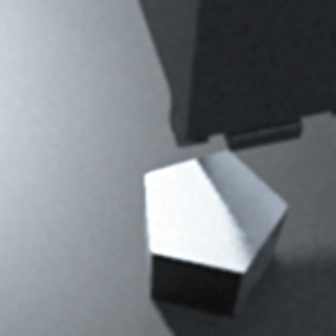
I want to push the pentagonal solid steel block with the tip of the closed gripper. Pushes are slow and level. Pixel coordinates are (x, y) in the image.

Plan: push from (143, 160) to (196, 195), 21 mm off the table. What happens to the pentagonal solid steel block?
It slides, and turns clockwise by about 5° (seen from above).
